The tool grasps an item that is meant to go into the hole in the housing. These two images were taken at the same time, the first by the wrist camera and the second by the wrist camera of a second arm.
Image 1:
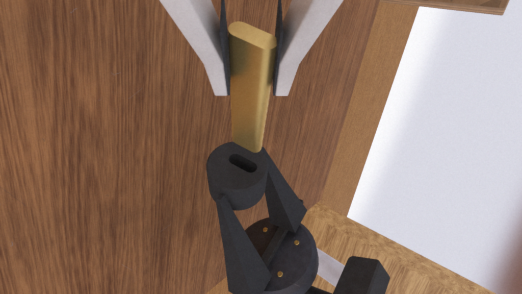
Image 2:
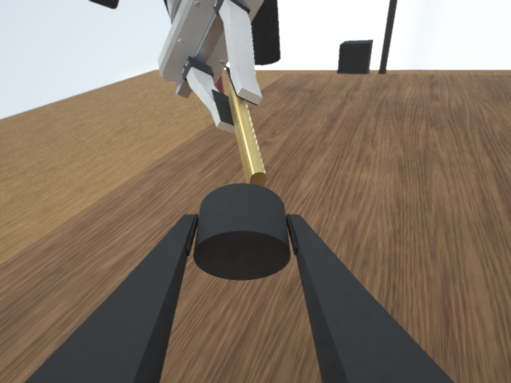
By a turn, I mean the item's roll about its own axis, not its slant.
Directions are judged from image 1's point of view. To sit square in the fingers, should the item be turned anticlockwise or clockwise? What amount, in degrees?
30° anticlockwise
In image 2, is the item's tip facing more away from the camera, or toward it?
toward
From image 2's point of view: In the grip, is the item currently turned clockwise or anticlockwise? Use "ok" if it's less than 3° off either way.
anticlockwise
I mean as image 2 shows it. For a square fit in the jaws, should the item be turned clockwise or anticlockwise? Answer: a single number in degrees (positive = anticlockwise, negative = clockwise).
-30
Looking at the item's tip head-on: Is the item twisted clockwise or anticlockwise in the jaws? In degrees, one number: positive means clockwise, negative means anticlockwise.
-30
